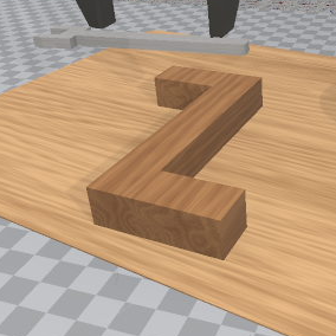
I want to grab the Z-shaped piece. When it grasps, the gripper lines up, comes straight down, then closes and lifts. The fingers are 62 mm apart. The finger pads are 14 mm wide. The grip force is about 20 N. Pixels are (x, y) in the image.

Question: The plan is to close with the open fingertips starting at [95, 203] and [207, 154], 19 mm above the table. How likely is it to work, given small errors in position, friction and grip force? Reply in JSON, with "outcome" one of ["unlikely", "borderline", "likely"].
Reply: {"outcome": "borderline"}
